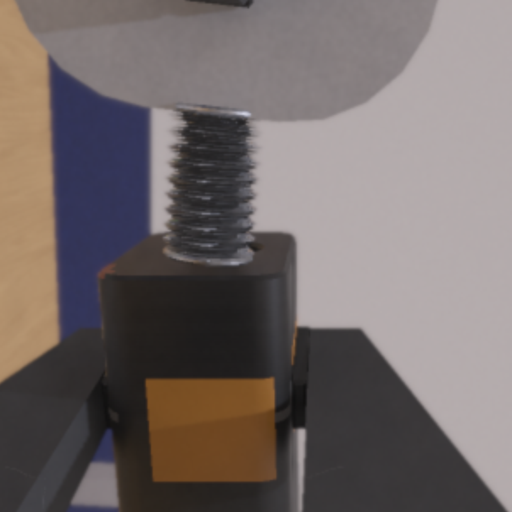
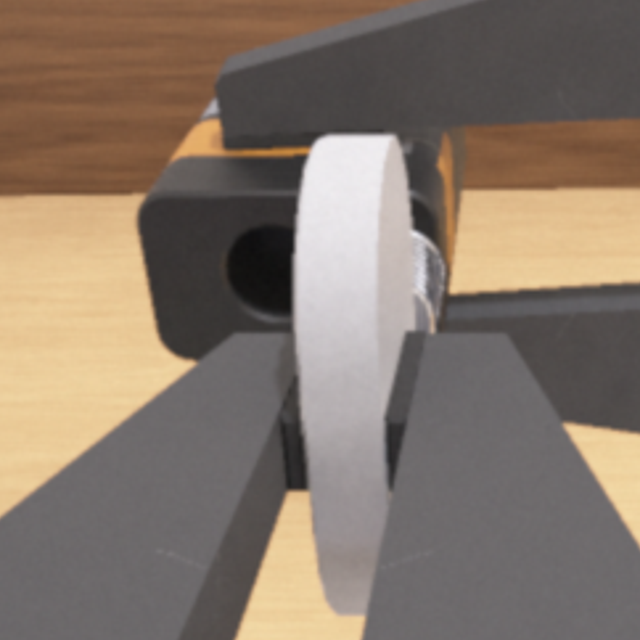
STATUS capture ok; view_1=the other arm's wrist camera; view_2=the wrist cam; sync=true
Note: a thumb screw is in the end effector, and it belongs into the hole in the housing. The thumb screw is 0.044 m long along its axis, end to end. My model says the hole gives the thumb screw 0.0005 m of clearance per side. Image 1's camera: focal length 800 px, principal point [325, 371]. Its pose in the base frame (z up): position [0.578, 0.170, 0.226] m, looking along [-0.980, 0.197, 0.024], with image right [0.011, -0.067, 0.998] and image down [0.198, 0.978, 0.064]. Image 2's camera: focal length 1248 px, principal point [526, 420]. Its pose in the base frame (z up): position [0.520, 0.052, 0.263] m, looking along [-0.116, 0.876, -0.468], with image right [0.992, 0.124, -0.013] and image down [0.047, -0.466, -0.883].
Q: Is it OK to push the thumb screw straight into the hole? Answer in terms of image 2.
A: No. Swing the thumb screw's back end 2 deg right and 6 deg farther from the camera, pivoting on its leading end. Shift the thumb screw 12.6 mm left and 5.6 mm farther from the camera. Then slide it straight in.
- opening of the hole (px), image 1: [217, 247]
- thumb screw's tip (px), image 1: [208, 257]
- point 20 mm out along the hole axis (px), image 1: [210, 78]
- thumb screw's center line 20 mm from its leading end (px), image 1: [220, 62]
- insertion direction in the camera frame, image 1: [0.00, 0.95, 0.31]
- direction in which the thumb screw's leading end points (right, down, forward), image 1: [-0.11, 0.94, 0.31]
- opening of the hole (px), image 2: [275, 274]
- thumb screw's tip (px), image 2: [399, 271]
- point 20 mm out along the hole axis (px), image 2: [238, 364]
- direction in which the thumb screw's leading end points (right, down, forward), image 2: [0.00, -0.43, 0.90]
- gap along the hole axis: 1.2 mm
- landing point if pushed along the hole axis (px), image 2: [400, 266]
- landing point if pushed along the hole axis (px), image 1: [208, 268]
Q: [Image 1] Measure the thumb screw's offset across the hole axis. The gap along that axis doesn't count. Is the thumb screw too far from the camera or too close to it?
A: Too close to the camera, by 13.8 mm.
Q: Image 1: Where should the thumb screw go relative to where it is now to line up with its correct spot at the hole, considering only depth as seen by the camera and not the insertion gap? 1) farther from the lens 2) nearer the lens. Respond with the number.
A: 1
